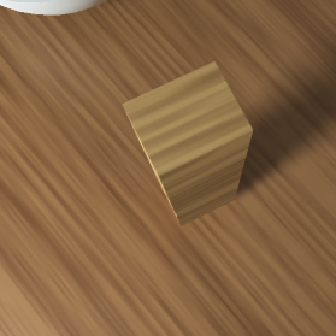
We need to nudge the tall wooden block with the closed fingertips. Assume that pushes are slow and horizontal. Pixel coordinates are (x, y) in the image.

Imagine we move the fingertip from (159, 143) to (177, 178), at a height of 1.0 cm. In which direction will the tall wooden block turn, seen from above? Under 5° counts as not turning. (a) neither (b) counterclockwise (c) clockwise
b
